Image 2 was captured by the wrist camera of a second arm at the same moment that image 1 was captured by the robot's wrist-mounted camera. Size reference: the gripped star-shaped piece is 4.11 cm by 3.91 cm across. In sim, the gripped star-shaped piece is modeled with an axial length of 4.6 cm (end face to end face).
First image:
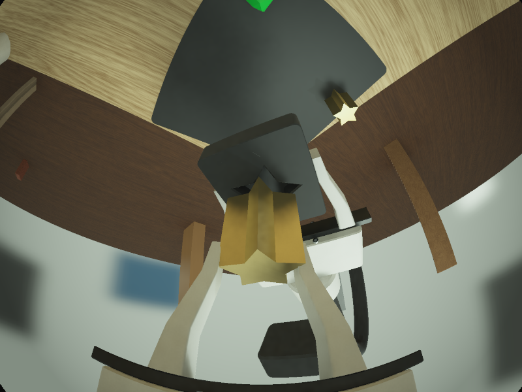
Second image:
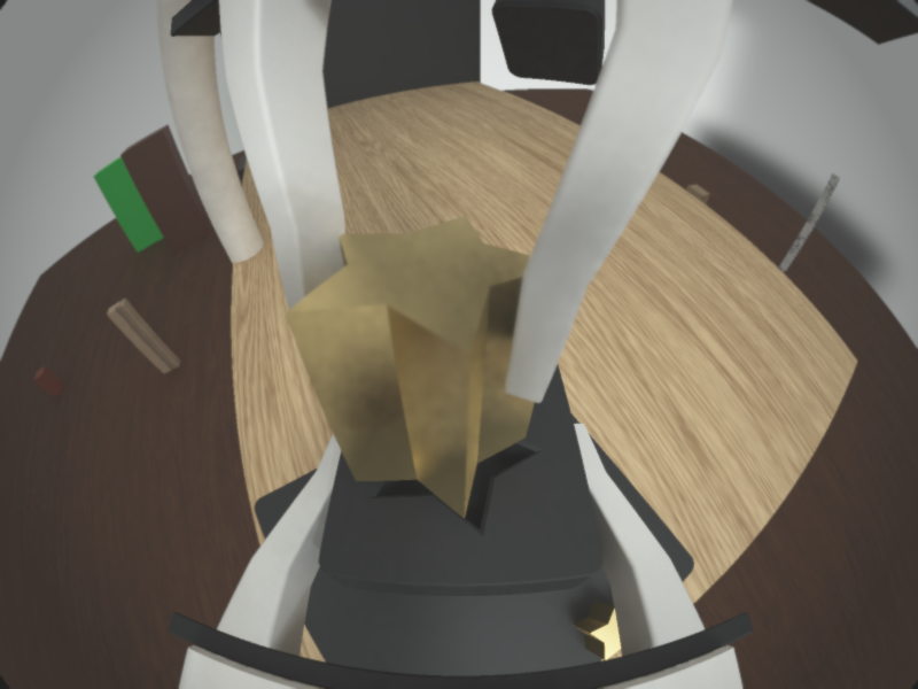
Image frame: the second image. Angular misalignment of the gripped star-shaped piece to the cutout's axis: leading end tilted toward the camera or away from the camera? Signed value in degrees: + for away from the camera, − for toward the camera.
0
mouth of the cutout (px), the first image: [266, 195]
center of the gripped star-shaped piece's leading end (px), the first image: [262, 203]
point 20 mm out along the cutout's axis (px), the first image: [267, 219]
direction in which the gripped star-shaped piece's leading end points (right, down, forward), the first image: [0.00, -0.68, 0.73]
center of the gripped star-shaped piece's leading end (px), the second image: [435, 438]
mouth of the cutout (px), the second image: [450, 451]
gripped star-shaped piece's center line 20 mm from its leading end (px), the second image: [431, 381]
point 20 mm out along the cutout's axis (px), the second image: [448, 401]
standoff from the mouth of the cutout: 6.1 mm
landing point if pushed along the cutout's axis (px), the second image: [437, 451]
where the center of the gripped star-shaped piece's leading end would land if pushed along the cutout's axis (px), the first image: [262, 196]
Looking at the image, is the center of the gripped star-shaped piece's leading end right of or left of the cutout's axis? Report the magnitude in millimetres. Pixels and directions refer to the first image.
3.2 mm left
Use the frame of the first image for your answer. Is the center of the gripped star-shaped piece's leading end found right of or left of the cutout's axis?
left
